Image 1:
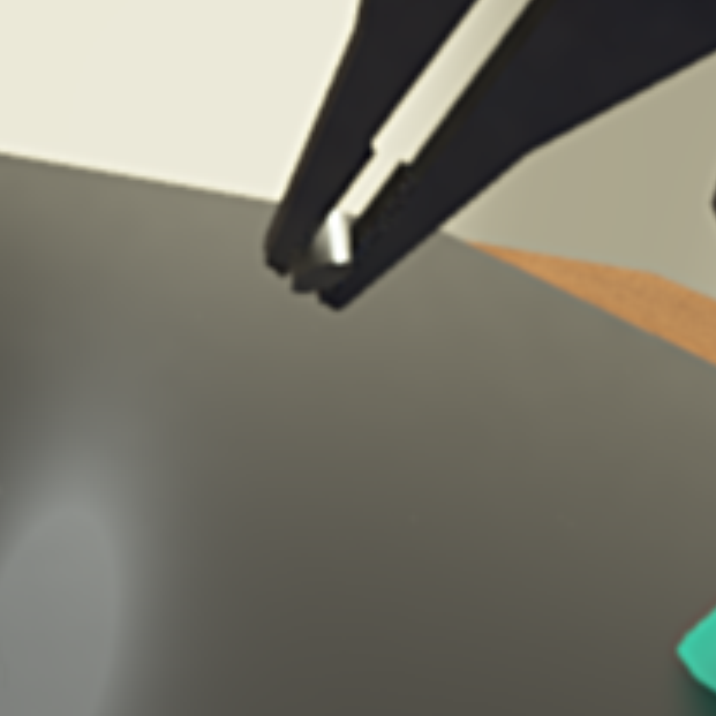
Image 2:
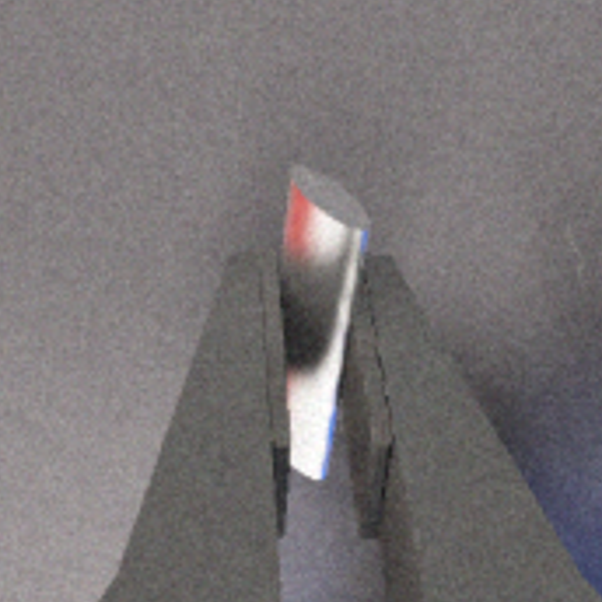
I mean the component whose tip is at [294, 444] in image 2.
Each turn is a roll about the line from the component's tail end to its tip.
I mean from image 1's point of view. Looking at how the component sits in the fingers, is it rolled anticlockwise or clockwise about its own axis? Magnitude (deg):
clockwise, 31°
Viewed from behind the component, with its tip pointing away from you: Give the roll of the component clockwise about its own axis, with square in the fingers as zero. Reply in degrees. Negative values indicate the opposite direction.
-31
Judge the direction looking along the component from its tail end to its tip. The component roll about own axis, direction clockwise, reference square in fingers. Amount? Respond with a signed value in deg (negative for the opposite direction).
-31
